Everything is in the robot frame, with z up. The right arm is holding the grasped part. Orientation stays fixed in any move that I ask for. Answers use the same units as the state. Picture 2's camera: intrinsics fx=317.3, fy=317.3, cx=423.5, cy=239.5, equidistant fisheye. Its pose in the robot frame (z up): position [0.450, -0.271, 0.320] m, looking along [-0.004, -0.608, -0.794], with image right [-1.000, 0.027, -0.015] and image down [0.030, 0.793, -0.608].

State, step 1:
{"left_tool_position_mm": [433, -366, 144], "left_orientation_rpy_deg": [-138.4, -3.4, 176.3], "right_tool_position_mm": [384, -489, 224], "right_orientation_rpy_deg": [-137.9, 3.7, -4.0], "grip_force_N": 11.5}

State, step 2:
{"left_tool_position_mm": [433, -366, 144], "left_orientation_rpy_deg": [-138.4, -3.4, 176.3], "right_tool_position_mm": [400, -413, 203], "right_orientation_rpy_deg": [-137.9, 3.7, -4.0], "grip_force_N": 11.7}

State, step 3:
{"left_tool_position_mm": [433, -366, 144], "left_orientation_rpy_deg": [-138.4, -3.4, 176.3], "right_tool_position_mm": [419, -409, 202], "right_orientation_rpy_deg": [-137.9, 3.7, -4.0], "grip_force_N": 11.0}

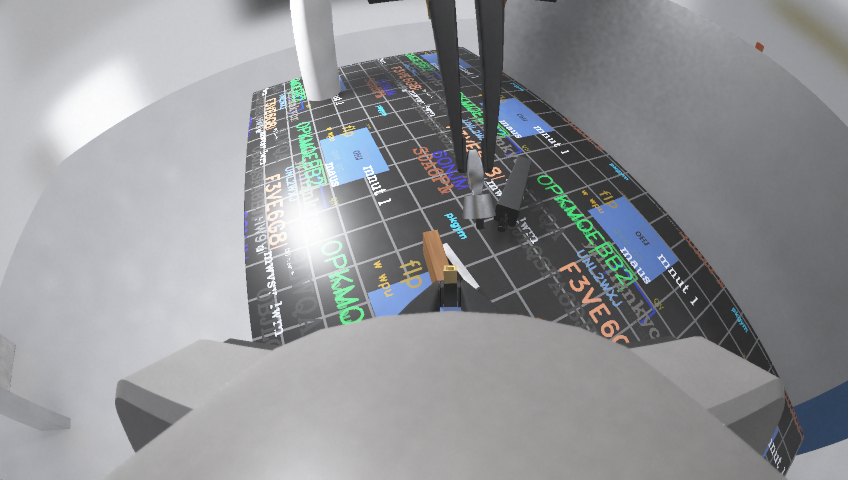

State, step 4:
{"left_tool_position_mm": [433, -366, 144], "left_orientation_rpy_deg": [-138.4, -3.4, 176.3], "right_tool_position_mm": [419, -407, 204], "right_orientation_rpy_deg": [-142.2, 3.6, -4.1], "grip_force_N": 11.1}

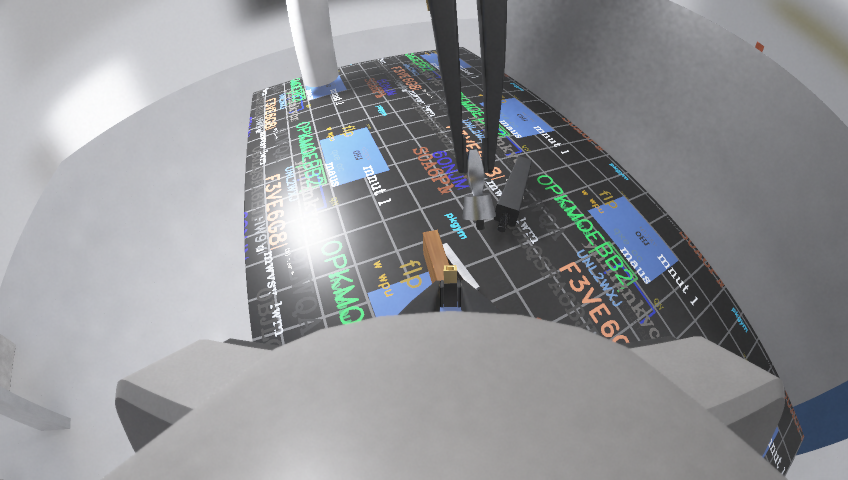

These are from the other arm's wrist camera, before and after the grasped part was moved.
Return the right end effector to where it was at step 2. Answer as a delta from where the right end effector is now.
[-19, -6, -1]
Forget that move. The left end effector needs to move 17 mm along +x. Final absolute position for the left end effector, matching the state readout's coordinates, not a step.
[450, -366, 144]
